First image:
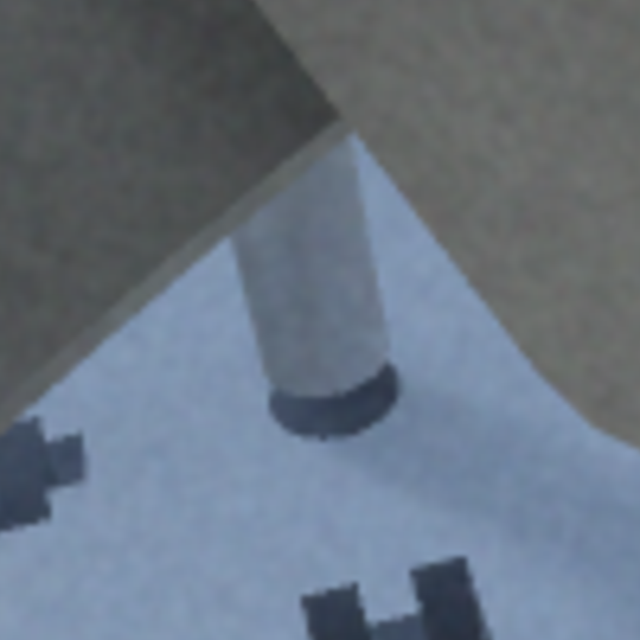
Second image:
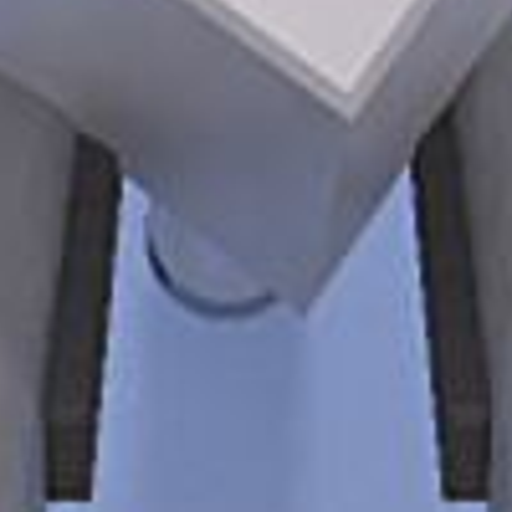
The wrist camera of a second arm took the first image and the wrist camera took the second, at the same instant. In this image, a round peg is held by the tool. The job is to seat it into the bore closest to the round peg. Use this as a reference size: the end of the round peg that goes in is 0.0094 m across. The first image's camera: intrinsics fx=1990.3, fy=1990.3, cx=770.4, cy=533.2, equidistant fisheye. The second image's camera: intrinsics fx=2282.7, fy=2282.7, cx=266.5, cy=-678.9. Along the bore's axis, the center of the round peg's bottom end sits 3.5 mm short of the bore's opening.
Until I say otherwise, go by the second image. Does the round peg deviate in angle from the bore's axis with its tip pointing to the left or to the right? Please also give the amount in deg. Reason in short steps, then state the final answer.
Tip at [228, 218]
30 mm back along its center line: [243, 56]
If it were straight, that would be at [243, 56]
The difference has a component of 0.0 px to the left
At about 20.97 px/mm, that's 0.0 / 20.97 = 0.0 mm
Its top leans asin(0.0 / 30) = 0° that way
Final answer: 0°
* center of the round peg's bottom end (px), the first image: [326, 357]
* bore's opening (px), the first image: [334, 393]
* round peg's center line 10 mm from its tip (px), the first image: [302, 248]
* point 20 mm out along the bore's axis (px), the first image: [286, 173]
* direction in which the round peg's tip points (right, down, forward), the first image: [0.01, 0.68, 0.73]
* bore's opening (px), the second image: [227, 233]
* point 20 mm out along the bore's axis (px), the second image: [236, 137]
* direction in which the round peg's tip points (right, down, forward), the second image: [-0.04, 0.58, 0.82]
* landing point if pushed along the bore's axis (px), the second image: [227, 233]
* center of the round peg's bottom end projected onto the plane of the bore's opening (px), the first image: [334, 393]
